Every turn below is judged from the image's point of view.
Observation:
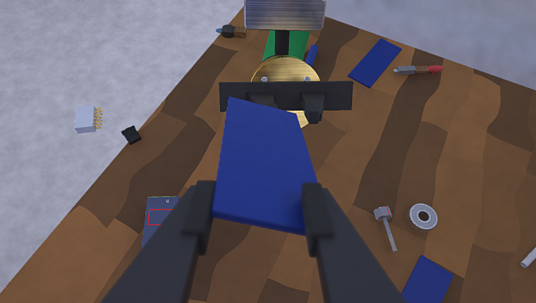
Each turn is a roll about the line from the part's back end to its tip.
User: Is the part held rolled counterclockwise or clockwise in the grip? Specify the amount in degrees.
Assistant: clockwise, 14 deg
